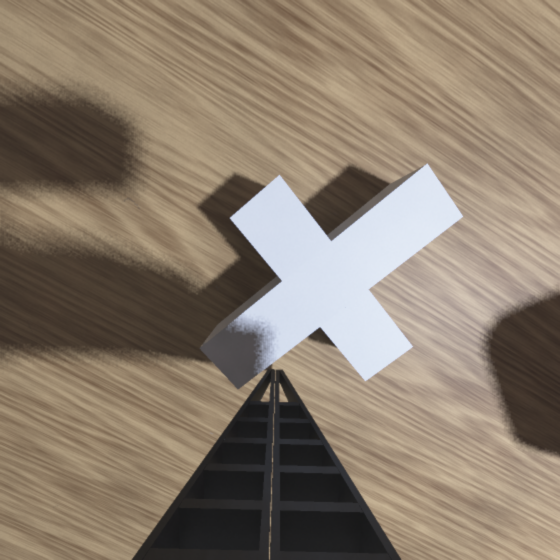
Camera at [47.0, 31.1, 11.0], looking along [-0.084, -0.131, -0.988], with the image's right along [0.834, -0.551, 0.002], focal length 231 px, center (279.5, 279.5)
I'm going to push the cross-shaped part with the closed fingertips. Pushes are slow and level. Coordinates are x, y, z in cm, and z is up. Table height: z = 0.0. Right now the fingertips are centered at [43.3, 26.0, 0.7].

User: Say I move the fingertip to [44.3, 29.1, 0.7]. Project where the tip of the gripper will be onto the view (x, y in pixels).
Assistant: [256, 313]

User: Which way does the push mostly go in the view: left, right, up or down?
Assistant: up

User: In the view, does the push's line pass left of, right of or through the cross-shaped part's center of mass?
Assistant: Left of it

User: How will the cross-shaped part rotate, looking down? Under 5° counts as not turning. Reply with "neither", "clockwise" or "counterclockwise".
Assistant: clockwise
